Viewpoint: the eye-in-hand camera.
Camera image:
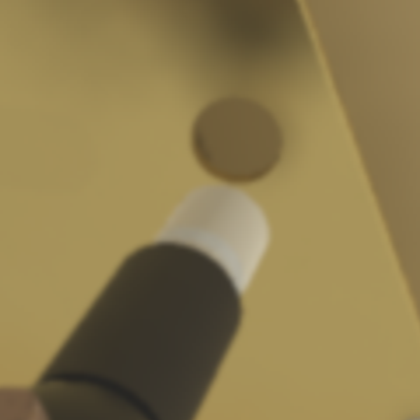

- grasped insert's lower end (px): [222, 227]
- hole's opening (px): [236, 141]
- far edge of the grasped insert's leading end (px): [209, 264]
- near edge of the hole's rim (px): [250, 99]
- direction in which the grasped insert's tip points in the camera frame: [0.18, -0.33, 0.93]
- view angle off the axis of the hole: 23.3 degrees
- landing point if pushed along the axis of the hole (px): [237, 182]
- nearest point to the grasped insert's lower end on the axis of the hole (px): [220, 183]
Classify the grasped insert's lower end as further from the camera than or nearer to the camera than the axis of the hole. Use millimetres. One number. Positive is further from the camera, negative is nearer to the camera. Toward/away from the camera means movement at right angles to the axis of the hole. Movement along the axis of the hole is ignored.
6
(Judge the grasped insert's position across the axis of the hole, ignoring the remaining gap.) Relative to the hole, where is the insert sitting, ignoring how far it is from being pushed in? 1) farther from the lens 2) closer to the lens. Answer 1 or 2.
1
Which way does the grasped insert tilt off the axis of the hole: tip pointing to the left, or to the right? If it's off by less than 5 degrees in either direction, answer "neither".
right
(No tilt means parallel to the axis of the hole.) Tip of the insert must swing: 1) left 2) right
1
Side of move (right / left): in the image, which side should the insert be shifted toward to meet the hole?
Left
